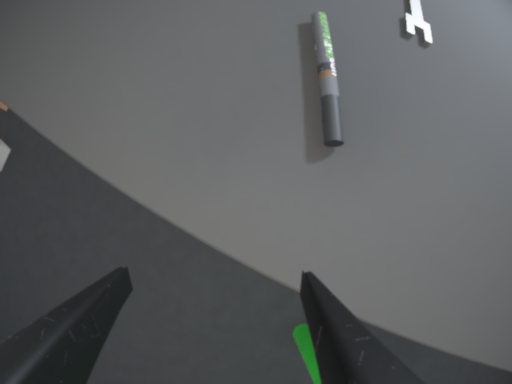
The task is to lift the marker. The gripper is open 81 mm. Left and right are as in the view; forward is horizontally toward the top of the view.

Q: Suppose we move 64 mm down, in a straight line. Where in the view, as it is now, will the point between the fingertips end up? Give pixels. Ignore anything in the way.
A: [225, 266]

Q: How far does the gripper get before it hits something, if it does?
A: All the way
